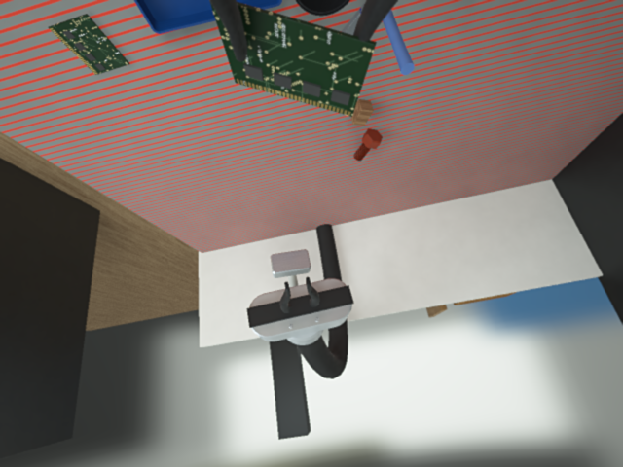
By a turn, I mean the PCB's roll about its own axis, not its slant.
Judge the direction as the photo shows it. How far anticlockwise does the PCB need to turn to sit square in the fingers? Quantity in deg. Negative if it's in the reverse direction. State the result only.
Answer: 15
